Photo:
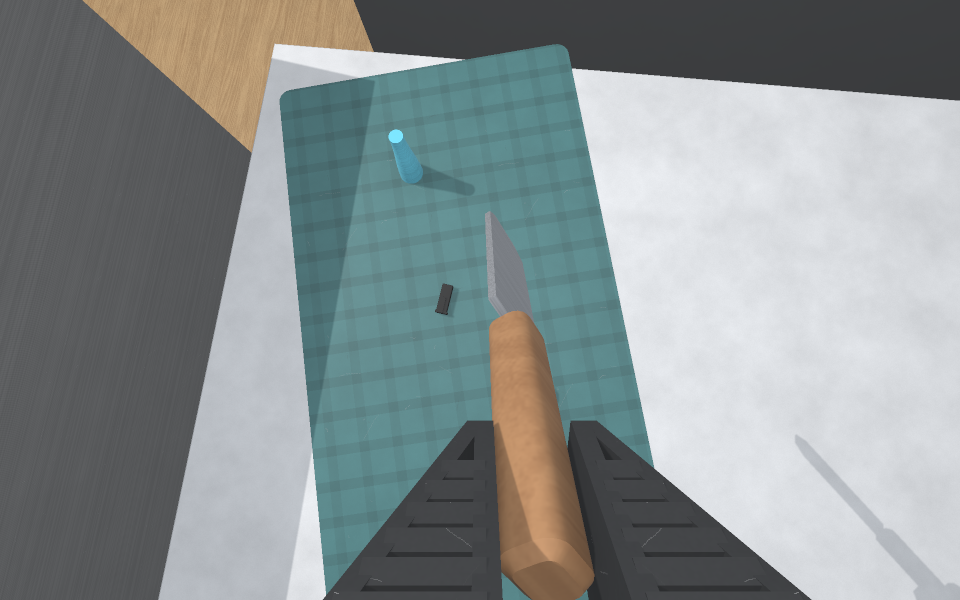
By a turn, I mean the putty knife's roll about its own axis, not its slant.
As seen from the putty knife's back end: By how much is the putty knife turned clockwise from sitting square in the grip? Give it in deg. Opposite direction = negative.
-32
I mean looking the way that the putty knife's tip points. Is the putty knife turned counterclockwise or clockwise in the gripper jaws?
counterclockwise
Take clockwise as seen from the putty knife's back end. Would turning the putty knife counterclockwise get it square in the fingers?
no
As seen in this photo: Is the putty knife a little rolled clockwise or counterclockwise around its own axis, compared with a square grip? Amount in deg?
32° counterclockwise
